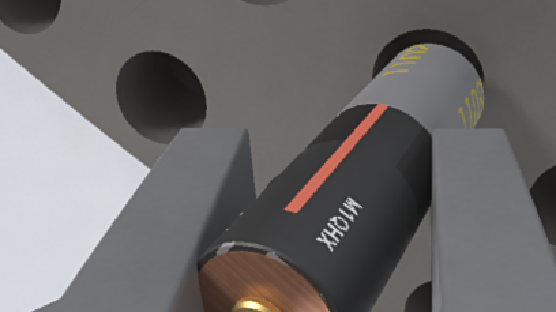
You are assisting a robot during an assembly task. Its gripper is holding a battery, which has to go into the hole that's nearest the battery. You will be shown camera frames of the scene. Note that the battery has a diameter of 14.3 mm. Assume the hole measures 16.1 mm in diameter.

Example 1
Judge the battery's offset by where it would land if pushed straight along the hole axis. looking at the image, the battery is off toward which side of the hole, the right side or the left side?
the right side
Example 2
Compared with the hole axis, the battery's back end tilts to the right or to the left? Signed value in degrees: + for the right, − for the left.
-10
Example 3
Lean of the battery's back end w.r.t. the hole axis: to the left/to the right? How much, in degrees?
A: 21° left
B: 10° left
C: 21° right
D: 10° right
B
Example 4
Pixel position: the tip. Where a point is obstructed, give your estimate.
[433, 92]
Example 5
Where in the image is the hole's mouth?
[428, 82]
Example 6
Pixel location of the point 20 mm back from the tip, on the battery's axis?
[385, 156]
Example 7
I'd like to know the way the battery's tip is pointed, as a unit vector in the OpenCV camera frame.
[0.31, -0.42, 0.85]
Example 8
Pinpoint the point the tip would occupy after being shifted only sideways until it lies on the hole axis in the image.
[425, 93]
